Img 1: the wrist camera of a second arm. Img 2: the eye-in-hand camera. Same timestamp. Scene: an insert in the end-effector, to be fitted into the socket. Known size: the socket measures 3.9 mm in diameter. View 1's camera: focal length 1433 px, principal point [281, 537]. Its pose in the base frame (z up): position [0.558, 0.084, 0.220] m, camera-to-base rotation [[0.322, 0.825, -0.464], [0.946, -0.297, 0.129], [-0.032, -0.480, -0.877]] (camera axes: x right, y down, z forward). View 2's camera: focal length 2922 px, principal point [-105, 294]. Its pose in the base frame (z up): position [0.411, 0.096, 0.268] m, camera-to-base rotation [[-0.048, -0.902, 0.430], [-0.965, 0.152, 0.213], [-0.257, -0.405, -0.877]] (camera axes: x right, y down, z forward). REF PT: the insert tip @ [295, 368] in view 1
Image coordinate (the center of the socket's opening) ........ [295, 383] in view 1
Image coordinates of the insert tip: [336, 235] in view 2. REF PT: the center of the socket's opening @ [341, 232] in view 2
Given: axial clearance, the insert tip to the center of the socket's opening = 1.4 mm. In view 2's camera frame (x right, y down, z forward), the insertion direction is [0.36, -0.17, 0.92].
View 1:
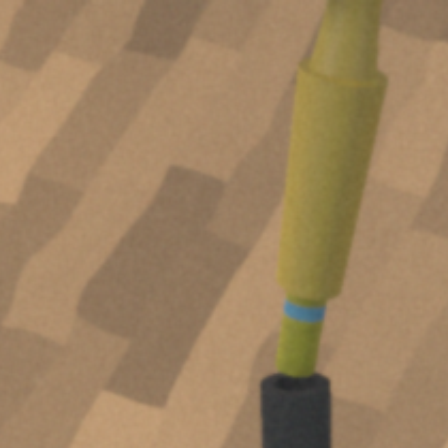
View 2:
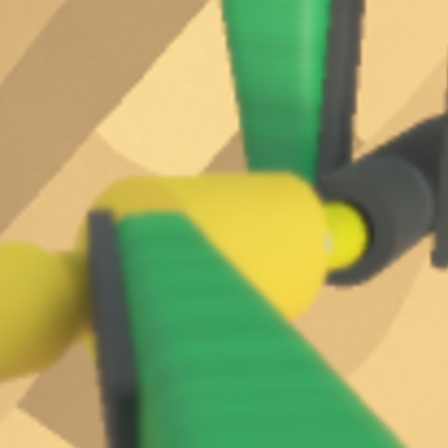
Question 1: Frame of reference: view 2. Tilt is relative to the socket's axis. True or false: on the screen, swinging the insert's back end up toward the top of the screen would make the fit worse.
True
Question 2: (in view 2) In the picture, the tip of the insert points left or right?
right
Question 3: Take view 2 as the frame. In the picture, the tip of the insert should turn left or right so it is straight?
left
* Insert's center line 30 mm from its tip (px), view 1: [351, 23]
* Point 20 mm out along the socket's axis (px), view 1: [290, 160]
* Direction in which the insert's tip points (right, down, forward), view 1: [-0.14, 0.86, 0.49]
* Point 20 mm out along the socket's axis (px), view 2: [256, 290]
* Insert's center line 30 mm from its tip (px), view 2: [102, 289]
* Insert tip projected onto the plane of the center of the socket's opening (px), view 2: [341, 231]
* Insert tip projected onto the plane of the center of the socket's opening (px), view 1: [295, 383]
